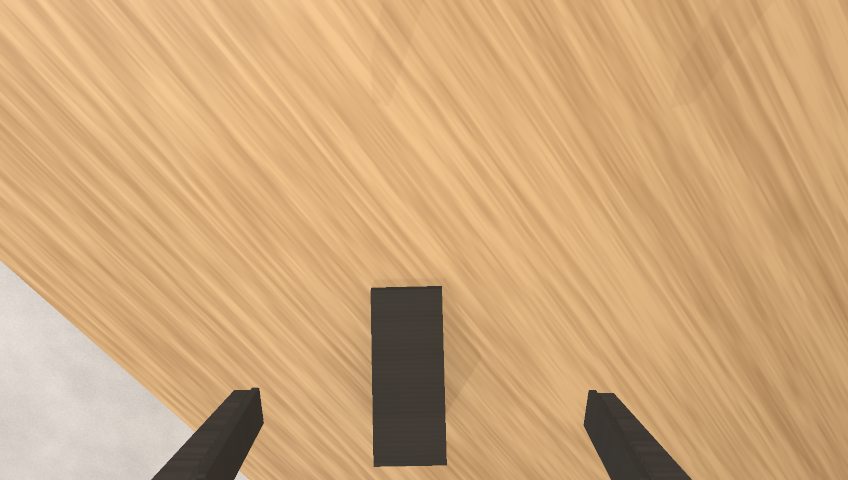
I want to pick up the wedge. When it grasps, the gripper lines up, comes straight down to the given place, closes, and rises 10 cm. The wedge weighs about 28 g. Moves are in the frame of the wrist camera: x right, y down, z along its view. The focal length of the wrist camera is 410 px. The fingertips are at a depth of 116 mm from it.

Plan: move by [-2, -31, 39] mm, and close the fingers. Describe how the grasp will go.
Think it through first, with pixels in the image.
Open fingertips: [296, 281] and [538, 283]
Their height above the table: 17 mm
Way in: clear.
Between the pads: nothing. They close 41 mm to the side of it.
Answer: The fingers miss it, and close on air.

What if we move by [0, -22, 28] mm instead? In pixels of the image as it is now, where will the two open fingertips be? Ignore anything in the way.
[294, 309] and [553, 311]

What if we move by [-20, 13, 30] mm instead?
[239, 406] and [496, 408]

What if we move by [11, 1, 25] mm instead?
[324, 378] and [590, 380]

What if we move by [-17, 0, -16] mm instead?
[168, 430] and [542, 433]

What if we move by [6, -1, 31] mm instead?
[311, 367] and [567, 369]

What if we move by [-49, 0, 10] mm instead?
[116, 391] and [412, 393]

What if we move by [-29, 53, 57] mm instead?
[247, 476] and [464, 478]
